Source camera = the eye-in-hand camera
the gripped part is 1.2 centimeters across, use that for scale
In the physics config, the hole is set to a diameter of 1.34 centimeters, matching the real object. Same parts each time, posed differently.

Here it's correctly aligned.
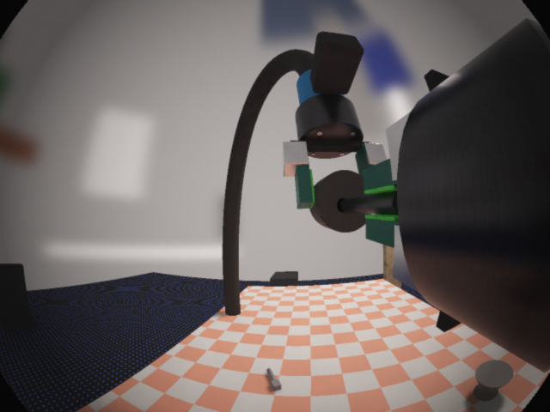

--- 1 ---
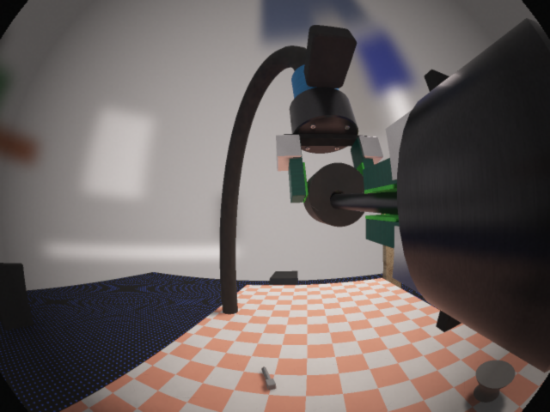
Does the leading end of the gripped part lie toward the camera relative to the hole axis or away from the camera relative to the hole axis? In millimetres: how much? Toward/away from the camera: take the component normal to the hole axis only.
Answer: toward, 4.0 mm

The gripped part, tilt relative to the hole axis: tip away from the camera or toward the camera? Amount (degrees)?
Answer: toward, 11 degrees

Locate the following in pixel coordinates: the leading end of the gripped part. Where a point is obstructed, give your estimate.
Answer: (336, 201)

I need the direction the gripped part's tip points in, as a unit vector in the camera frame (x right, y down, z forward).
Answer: [-0.20, -0.03, 0.98]

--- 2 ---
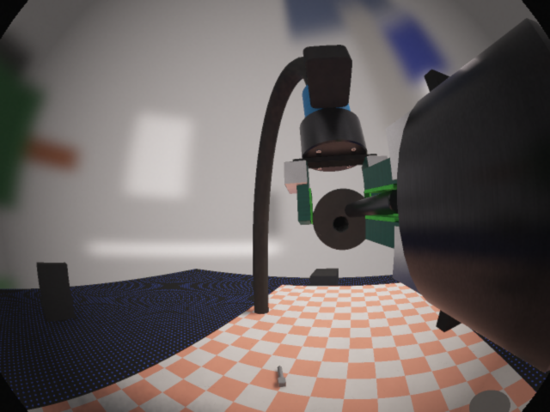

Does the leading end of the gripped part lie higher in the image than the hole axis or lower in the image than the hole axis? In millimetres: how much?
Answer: higher, 12.3 mm

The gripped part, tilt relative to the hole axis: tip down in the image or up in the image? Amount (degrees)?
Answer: down, 5 degrees

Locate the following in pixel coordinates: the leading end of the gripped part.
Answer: (351, 210)

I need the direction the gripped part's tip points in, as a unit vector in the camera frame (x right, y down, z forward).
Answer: [0.06, 0.08, 0.99]

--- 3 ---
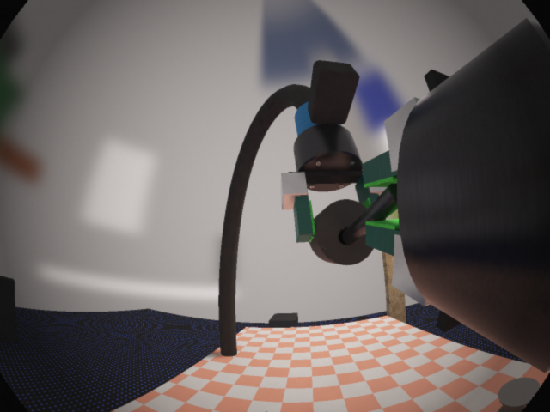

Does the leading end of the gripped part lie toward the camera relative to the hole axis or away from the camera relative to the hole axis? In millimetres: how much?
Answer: away, 1.4 mm

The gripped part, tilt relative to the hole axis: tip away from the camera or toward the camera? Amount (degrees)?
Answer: toward, 2 degrees

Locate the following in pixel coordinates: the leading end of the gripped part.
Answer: (348, 237)

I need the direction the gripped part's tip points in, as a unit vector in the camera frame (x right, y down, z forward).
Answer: [-0.01, 0.42, 0.91]

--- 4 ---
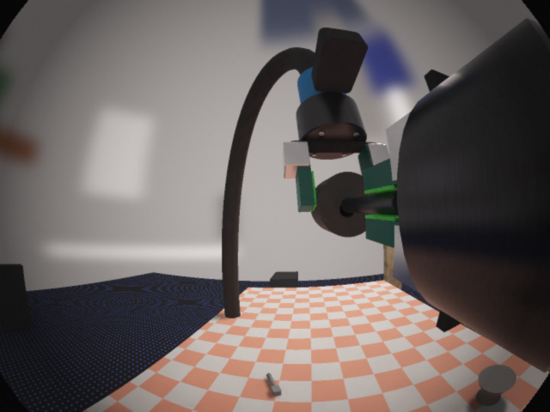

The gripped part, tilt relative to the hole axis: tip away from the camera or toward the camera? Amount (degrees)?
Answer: 0 degrees

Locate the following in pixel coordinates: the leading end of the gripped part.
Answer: (347, 205)

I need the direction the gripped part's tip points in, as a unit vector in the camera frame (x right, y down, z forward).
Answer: [0.00, 0.01, 1.00]

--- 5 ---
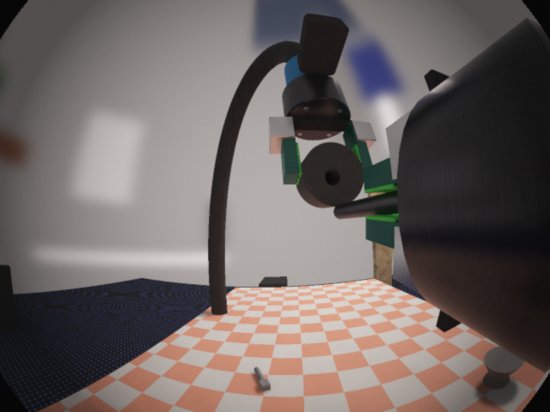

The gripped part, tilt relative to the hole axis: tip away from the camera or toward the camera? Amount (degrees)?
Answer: toward, 6 degrees

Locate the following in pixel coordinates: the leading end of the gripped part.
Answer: (339, 211)

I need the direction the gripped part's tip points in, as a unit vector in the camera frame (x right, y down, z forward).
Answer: [-0.14, 0.10, 0.98]
